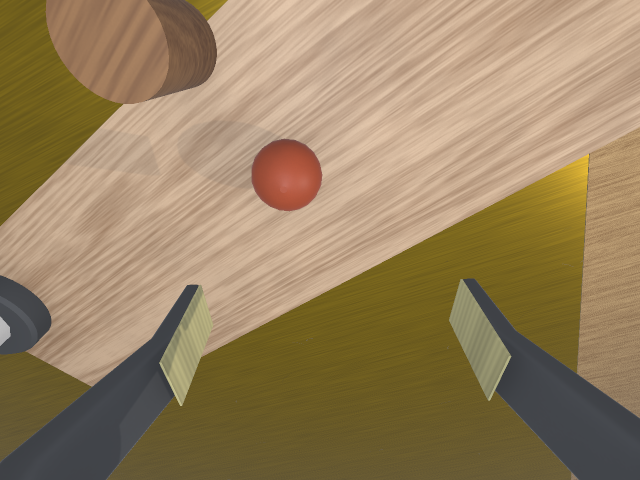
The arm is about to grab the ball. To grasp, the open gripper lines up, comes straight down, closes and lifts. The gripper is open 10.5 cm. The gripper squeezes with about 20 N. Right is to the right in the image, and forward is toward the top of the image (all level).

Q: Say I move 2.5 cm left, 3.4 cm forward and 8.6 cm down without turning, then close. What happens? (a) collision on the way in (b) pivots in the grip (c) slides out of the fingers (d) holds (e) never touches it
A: d
